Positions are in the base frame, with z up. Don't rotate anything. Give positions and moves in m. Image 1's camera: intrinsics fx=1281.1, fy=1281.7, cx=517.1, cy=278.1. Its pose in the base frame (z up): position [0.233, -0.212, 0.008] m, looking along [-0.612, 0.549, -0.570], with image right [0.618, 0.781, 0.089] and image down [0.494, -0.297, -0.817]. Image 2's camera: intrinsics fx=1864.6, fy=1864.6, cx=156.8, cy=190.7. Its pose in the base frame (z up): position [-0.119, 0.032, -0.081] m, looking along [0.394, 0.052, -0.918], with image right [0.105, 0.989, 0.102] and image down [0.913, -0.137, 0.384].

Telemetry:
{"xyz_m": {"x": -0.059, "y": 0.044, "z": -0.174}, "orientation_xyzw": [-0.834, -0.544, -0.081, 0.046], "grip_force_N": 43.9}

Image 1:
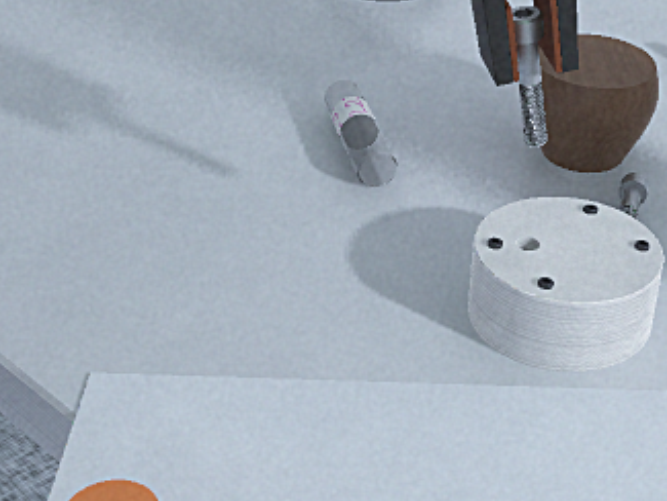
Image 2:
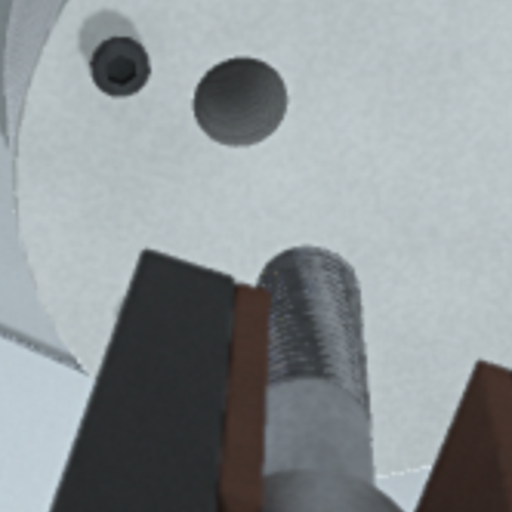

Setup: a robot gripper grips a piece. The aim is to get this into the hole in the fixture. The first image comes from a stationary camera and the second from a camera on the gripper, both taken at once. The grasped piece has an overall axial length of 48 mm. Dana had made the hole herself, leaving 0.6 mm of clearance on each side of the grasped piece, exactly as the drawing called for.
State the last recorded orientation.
[-0.834, -0.544, -0.081, 0.046]

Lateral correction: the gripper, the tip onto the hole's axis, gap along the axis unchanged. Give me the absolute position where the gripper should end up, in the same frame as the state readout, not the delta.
{"x": -0.059, "y": 0.045, "z": -0.174}

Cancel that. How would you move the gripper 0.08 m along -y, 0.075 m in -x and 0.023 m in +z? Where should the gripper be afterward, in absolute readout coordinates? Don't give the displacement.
{"x": -0.134, "y": -0.036, "z": -0.151}
